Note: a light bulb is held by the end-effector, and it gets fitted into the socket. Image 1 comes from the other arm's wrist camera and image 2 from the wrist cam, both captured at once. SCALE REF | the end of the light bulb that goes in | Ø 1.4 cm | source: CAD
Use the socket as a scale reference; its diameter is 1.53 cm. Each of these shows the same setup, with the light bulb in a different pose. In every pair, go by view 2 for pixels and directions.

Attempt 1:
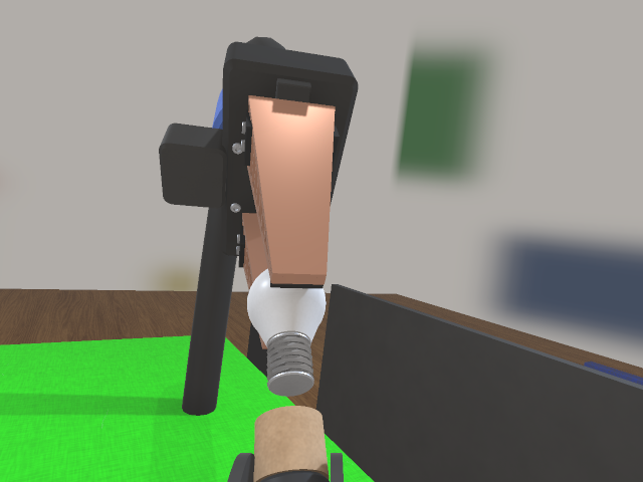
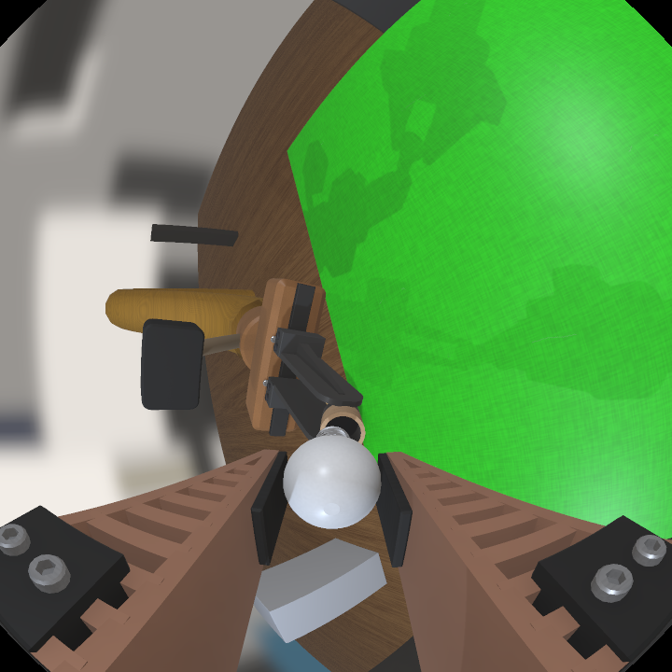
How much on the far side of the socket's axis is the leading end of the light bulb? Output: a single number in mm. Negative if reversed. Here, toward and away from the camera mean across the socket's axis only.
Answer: 0.3
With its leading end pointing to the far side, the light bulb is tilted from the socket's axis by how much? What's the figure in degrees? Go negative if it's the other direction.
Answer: 0.0

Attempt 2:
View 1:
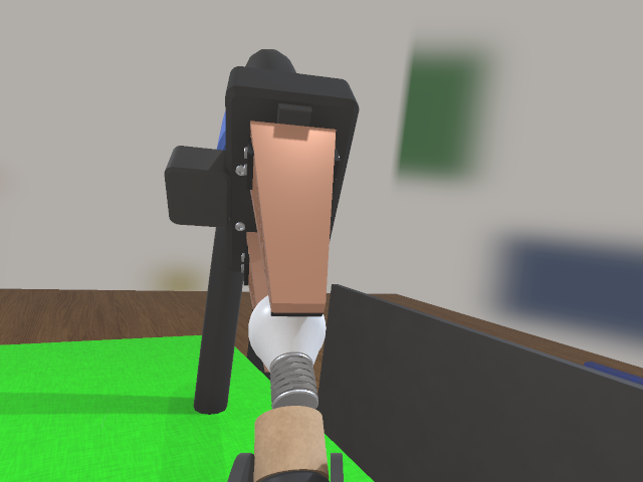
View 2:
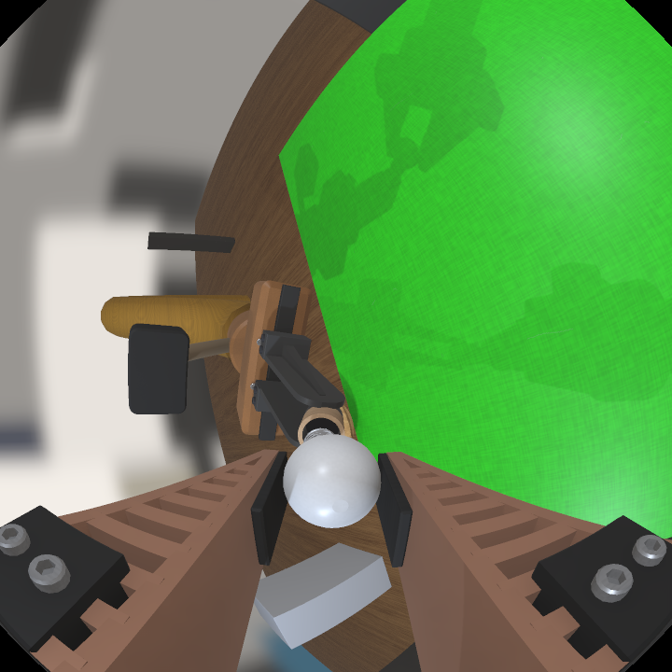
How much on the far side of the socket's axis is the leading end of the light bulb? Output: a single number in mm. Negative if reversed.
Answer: 2.1
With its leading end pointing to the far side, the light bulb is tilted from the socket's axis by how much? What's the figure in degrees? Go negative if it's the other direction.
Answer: 2.3

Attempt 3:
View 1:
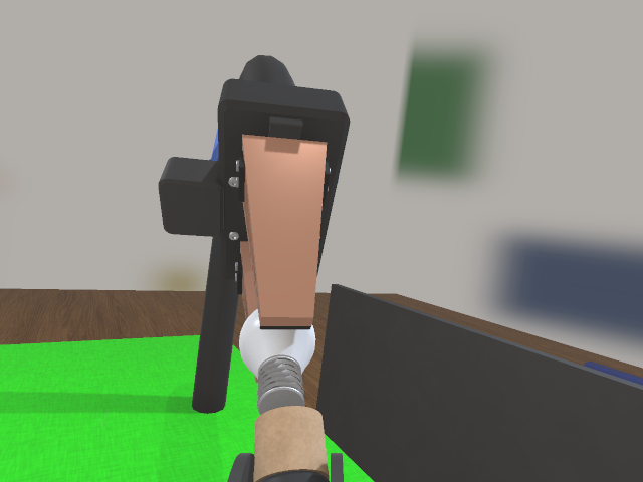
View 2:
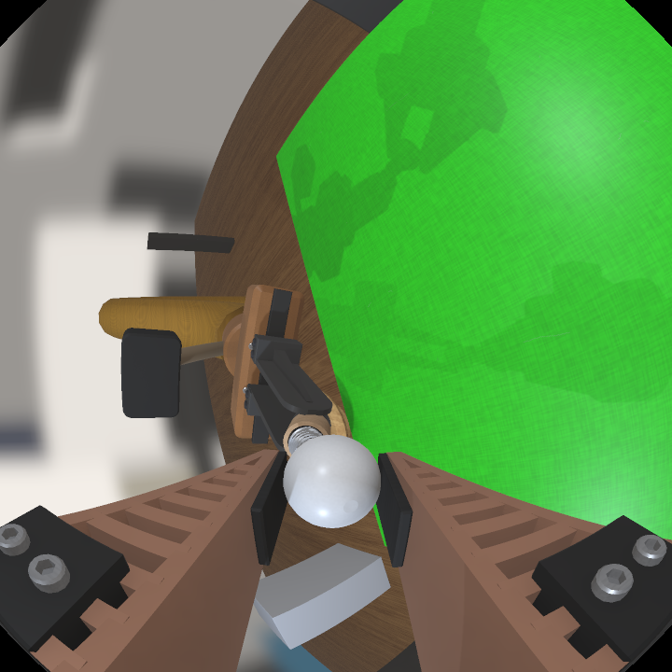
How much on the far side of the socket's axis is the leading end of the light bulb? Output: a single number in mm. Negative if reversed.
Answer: -1.9

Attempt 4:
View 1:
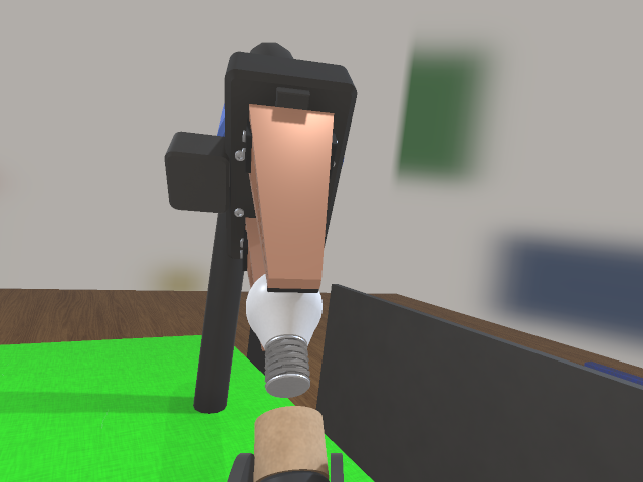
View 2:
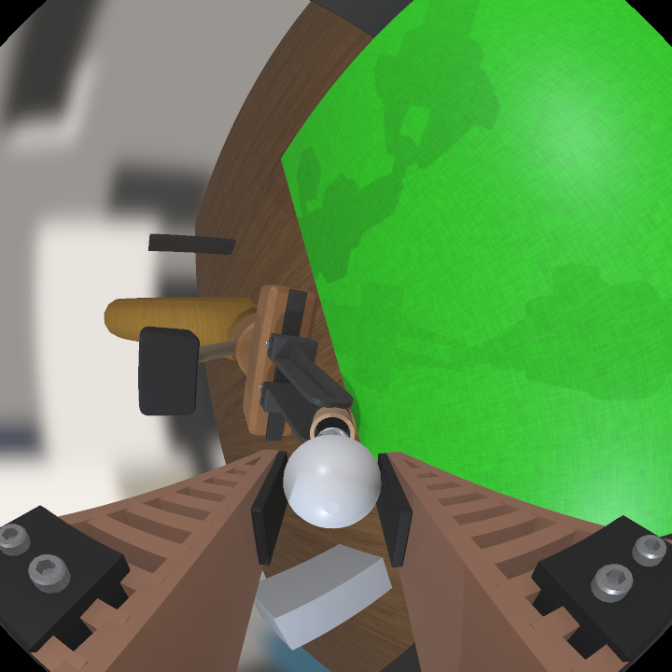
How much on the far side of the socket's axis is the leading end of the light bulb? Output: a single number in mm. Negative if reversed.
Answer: 0.3
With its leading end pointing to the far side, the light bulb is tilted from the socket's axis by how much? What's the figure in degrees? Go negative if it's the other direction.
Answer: 0.0

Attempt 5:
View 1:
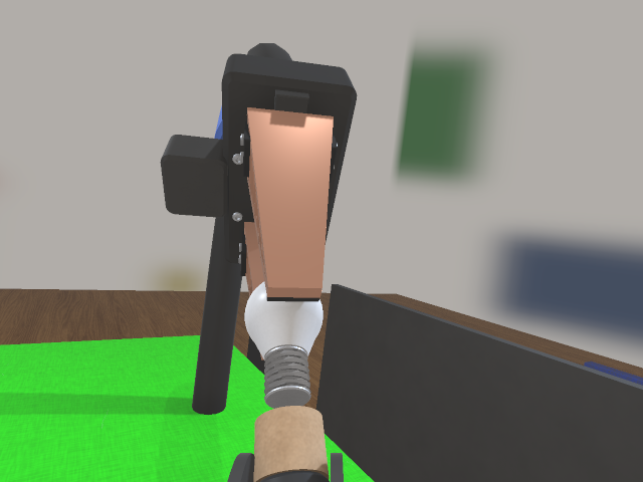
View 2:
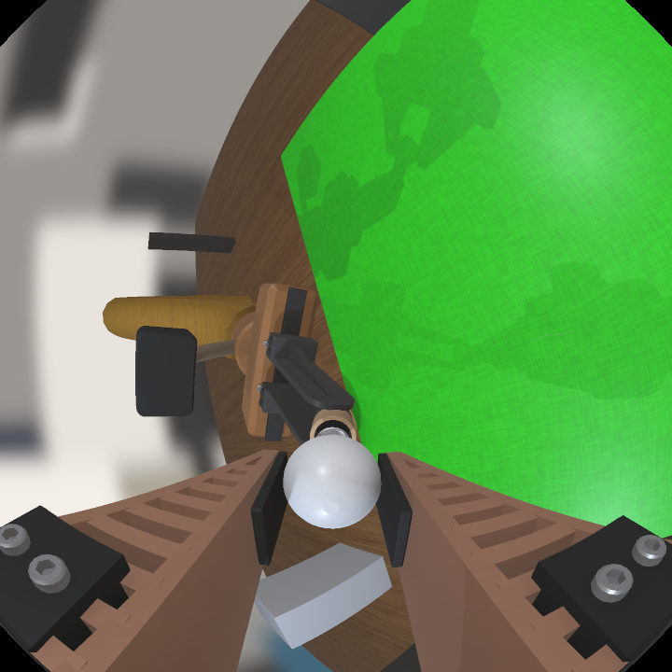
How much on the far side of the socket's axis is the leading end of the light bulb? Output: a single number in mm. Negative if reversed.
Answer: 0.0
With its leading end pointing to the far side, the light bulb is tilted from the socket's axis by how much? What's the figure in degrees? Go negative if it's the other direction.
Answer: 0.0

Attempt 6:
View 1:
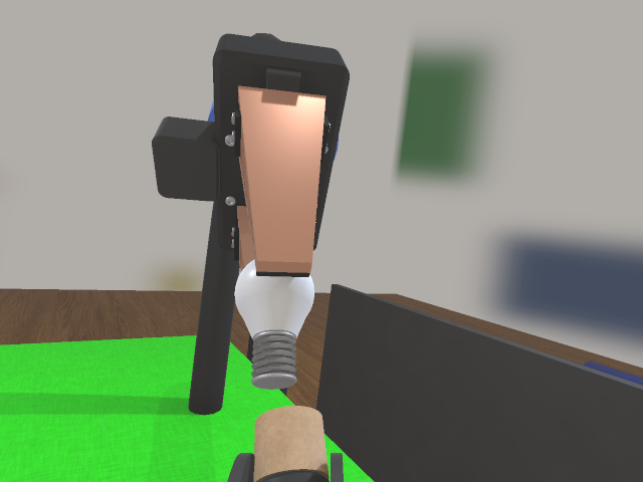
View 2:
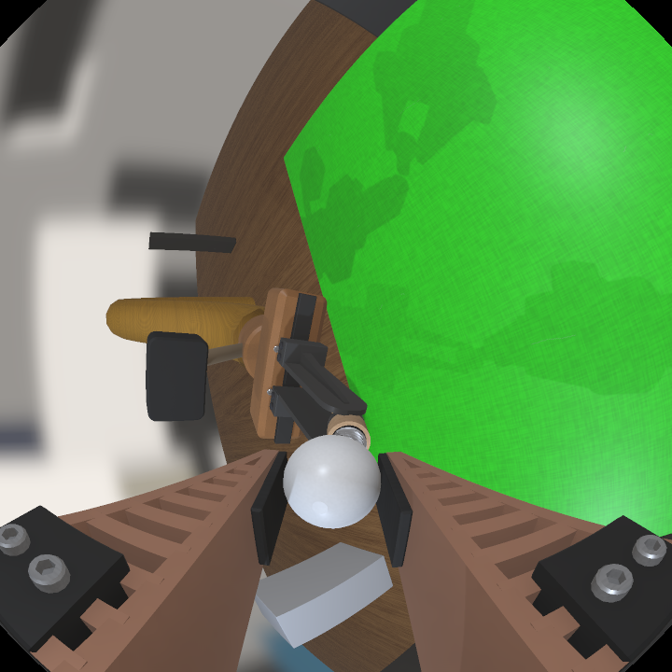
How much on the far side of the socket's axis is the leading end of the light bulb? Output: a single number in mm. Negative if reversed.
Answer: -3.9
